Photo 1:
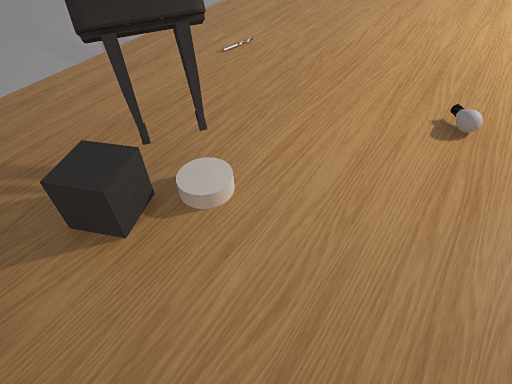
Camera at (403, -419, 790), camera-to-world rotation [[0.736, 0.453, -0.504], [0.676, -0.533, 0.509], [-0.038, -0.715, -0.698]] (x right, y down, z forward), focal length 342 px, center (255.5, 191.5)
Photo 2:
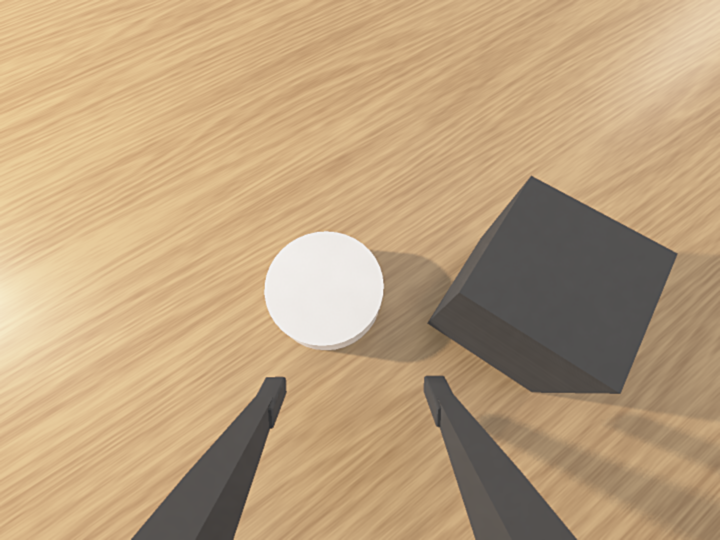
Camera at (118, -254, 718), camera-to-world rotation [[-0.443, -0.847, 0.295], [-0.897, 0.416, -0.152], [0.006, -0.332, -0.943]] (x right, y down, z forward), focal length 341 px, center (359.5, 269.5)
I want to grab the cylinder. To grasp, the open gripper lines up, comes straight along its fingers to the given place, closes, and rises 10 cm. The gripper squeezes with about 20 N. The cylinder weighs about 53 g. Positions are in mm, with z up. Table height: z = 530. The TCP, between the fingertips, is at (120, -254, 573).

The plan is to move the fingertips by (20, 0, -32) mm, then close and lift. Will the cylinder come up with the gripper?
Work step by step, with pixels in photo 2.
Open fingertips: (283, 348) and (391, 347)
Their height above the table: 12 mm
Way in: clear.
The fingers overlap it by 4 mm from their tips.
They only catch its edge, so the first finger pushes it aside.
Answer: No.
